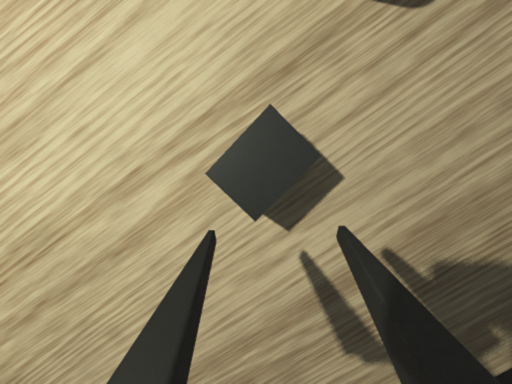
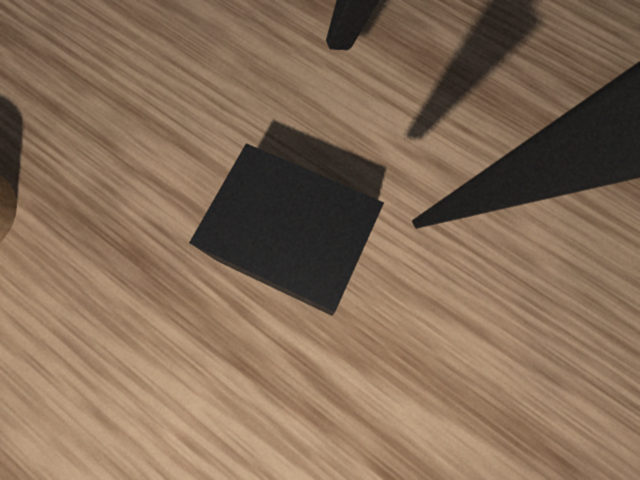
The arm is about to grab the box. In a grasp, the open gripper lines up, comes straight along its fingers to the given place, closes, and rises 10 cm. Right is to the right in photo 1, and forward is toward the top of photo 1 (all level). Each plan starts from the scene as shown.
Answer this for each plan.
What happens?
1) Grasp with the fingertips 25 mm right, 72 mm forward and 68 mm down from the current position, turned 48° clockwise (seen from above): It's held firmly, and lifts cleanly.
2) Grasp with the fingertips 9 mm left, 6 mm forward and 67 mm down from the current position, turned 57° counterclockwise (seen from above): A finger hits the box on the way in.
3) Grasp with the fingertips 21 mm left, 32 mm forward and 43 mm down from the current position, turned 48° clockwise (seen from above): The fingers miss it, and close on air.
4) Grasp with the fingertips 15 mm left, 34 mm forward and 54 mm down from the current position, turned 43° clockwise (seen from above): It's held firmly, and lifts cleanly.
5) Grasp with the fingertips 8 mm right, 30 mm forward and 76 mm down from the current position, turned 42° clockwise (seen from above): A finger hits the box on the way in.
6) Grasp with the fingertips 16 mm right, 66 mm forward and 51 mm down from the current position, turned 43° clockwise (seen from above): It's held firmly, and lifts cleanly.
